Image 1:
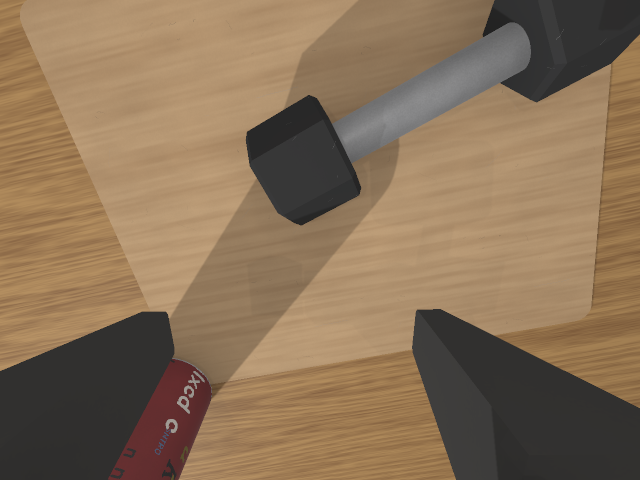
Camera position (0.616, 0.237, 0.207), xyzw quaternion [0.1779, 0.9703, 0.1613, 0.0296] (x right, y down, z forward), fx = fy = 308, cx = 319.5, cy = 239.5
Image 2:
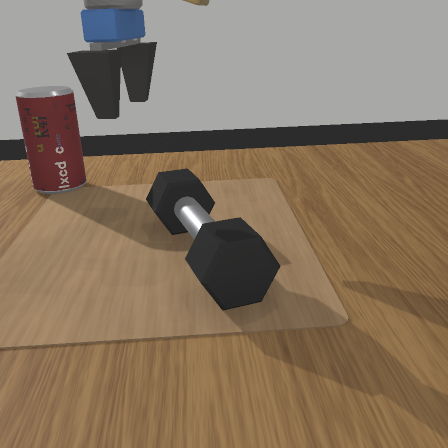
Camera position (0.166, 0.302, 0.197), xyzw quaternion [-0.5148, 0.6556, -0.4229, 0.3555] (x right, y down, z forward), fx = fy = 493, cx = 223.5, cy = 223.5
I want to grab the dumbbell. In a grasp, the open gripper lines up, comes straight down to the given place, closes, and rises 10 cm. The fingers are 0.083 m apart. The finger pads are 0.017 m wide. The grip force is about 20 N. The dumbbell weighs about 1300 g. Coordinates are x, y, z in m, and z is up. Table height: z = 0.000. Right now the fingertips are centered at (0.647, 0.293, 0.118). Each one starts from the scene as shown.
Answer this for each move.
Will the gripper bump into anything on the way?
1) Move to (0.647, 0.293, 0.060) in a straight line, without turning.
No.
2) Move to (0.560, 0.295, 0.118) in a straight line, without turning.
No.
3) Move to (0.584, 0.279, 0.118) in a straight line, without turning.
No.
